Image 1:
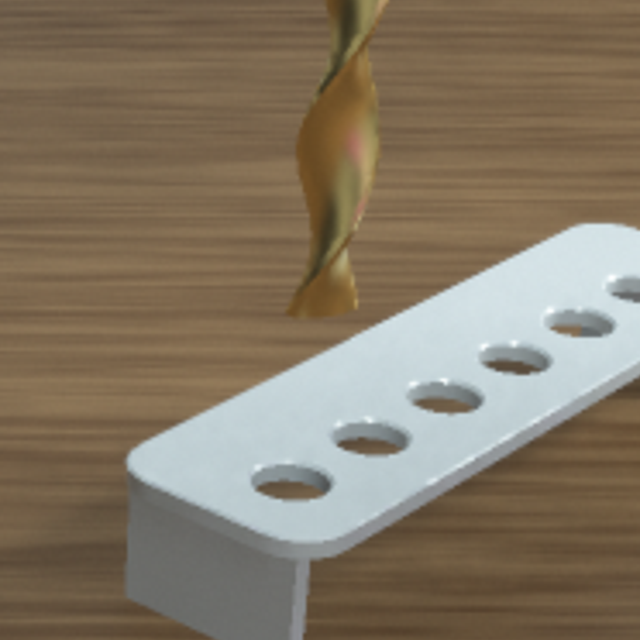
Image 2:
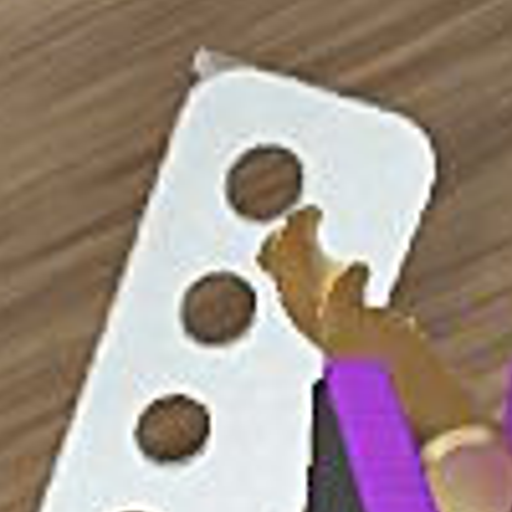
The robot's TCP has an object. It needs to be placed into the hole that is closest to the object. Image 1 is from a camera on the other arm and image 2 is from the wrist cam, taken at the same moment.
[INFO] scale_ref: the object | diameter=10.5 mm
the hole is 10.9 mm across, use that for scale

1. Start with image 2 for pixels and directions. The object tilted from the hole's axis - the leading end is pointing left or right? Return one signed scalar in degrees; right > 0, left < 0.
1
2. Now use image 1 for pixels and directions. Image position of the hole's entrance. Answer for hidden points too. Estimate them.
(290, 479)
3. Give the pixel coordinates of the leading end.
(321, 309)
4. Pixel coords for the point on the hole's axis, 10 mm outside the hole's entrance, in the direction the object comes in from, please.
(296, 413)
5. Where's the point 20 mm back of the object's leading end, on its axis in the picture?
(336, 163)
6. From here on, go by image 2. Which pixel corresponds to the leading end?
(289, 238)
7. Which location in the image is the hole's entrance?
(267, 185)
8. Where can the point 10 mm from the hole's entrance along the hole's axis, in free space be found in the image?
(282, 204)
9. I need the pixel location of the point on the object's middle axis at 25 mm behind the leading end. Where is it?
(330, 295)
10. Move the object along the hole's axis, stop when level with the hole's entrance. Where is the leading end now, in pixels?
(251, 186)
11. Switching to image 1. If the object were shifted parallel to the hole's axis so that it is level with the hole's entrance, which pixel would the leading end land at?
(306, 483)
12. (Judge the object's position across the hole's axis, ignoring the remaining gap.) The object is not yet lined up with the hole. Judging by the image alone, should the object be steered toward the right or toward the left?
Toward the left
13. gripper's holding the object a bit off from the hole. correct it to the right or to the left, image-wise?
to the left
